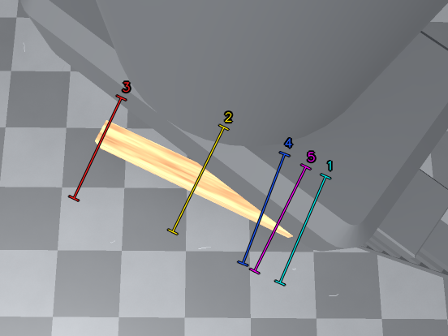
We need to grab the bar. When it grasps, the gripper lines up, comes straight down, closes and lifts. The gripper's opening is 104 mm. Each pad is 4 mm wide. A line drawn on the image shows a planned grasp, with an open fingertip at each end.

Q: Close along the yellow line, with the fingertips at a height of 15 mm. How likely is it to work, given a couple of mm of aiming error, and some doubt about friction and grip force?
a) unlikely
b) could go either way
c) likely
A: c
